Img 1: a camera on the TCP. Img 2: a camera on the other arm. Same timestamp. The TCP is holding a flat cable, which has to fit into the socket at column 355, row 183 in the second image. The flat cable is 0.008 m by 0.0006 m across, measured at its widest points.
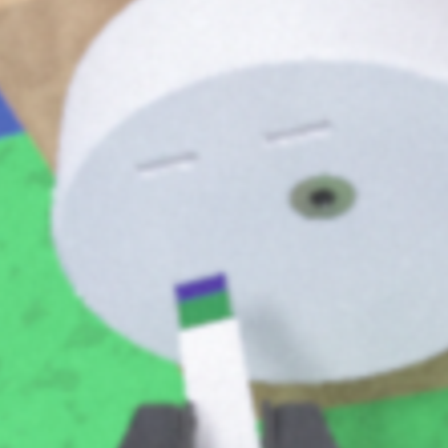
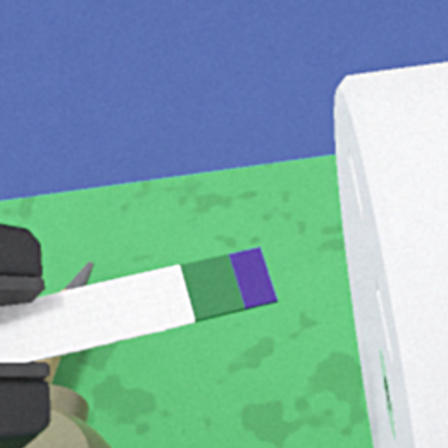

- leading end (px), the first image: [199, 279]
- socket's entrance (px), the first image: [166, 164]
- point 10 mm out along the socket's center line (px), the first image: [164, 215]
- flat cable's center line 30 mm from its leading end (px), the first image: [225, 436]
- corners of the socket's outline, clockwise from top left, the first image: [134, 167], [195, 152], [199, 161], [139, 175]
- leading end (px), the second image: [269, 274]
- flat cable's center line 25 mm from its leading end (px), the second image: [56, 324]
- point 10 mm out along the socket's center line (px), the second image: [268, 196]
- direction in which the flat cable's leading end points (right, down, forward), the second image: [0.93, -0.19, 0.31]
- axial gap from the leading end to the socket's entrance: 11.2 mm
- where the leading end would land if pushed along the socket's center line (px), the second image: [361, 259]
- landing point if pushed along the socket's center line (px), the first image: [200, 222]
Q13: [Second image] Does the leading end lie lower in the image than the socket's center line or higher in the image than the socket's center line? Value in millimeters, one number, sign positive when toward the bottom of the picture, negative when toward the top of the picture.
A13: 9.0
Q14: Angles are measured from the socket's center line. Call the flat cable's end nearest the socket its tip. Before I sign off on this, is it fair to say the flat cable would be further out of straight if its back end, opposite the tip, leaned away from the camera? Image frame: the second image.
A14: No
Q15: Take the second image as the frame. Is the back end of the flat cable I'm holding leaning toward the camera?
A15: Yes.
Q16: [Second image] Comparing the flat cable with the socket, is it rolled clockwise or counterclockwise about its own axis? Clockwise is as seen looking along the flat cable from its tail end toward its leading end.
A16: clockwise
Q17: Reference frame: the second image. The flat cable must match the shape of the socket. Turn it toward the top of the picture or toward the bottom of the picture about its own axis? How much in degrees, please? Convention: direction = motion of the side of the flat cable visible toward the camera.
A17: up, 5°
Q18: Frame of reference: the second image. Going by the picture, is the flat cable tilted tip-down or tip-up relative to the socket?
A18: tip-up
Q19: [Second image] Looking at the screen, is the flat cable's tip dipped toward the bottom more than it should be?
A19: No
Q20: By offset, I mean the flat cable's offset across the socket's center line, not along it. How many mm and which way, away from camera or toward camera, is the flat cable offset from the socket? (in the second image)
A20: 10.0 mm away from the camera.
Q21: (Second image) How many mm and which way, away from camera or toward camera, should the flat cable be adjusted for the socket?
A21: 10.0 mm toward the camera.
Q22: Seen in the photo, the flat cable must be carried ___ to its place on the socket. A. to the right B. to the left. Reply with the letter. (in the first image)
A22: B
